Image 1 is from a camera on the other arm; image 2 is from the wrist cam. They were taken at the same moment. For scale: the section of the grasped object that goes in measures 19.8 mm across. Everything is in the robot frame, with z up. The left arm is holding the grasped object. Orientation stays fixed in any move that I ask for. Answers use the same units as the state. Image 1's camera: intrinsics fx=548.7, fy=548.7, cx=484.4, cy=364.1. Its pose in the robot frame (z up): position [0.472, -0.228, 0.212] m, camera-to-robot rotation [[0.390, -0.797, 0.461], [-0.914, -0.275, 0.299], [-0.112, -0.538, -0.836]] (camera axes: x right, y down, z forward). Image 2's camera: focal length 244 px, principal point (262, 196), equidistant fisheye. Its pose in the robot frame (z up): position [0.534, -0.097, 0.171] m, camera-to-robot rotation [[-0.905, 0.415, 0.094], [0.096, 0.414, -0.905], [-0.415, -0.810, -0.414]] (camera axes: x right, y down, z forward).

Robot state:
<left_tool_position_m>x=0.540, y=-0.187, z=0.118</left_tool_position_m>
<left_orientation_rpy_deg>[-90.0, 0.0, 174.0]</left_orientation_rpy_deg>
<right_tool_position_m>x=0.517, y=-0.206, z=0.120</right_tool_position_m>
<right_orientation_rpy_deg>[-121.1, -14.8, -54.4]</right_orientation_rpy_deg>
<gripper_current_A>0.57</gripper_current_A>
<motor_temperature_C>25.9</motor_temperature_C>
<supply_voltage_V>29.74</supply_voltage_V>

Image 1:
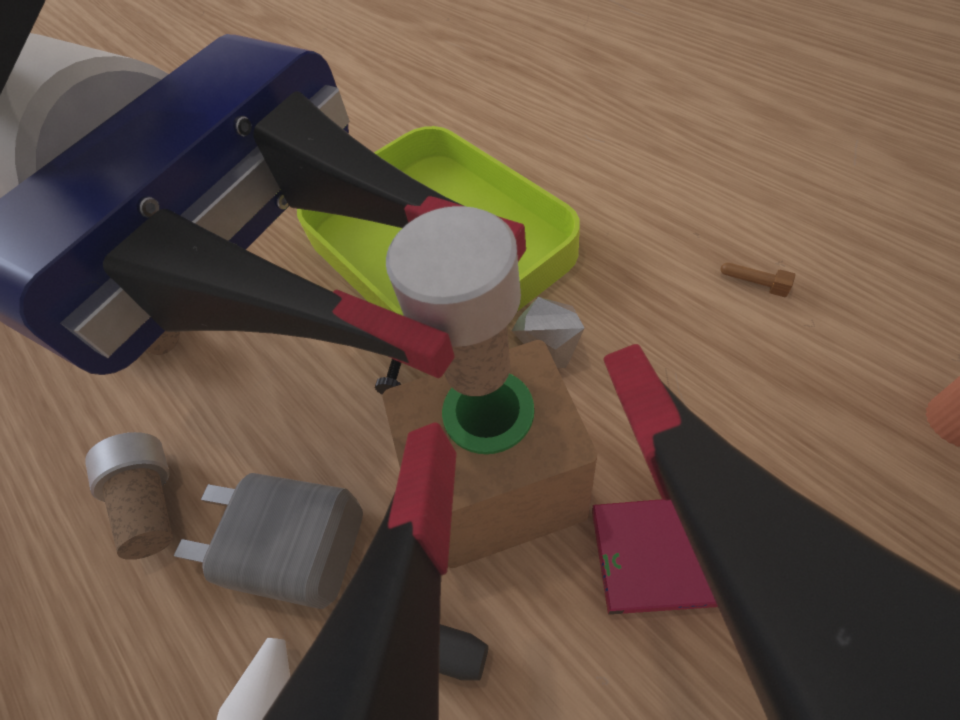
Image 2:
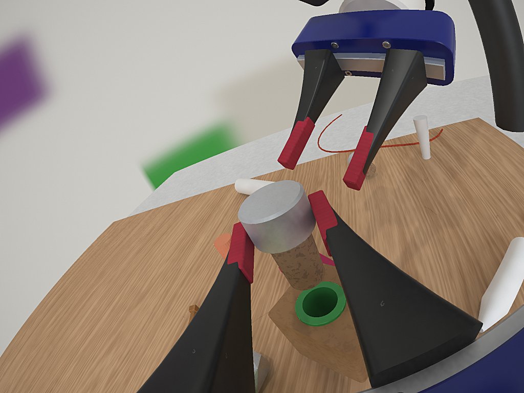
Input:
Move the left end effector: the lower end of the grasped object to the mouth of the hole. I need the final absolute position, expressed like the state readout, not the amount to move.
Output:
x=0.540, y=-0.187, z=0.094
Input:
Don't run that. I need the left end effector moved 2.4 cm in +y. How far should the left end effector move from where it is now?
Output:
x=0.000, y=0.024, z=0.000
